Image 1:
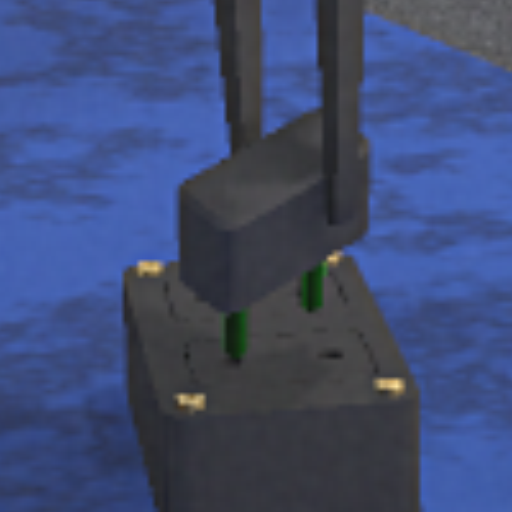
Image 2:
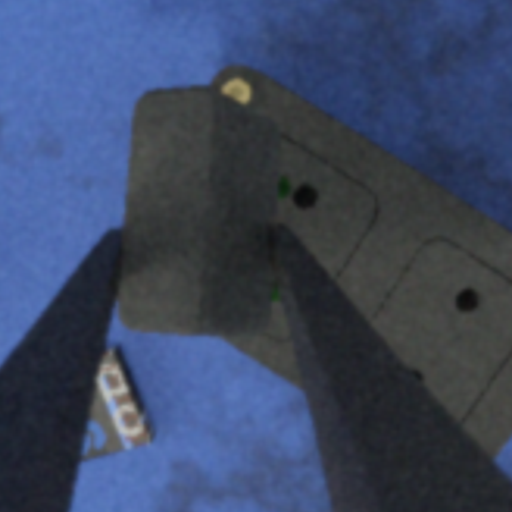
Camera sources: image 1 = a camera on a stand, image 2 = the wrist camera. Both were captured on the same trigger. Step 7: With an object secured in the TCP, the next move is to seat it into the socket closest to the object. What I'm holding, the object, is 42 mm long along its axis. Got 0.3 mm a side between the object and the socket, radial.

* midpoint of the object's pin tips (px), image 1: [273, 328]
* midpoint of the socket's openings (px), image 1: [280, 358]
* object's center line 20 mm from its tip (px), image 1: [274, 250]
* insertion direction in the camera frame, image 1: [0.01, 0.97, 0.26]
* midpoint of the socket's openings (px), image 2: [278, 238]
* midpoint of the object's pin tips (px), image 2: [279, 238]
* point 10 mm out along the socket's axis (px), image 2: [274, 246]
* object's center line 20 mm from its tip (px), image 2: [231, 225]
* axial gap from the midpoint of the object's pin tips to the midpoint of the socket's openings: 6.2 mm
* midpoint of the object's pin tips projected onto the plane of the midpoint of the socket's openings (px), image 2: [281, 233]
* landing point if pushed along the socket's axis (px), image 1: [274, 359]

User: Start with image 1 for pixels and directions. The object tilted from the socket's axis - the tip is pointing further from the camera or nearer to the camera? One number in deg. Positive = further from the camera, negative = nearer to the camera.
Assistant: 25

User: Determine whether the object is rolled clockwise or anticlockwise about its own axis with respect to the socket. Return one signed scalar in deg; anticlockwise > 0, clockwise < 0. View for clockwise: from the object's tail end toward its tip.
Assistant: 33

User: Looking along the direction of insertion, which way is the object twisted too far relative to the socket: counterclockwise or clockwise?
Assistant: counterclockwise

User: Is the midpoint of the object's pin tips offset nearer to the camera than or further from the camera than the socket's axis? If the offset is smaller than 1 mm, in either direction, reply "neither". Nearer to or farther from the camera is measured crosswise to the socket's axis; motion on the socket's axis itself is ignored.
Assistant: neither

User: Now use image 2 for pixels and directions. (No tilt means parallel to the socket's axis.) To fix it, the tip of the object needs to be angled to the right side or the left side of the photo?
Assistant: It needs to be angled to the left side.

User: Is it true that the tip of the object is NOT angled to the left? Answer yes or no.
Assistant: yes

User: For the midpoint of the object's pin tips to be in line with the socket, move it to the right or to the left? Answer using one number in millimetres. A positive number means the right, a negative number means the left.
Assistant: -0.5
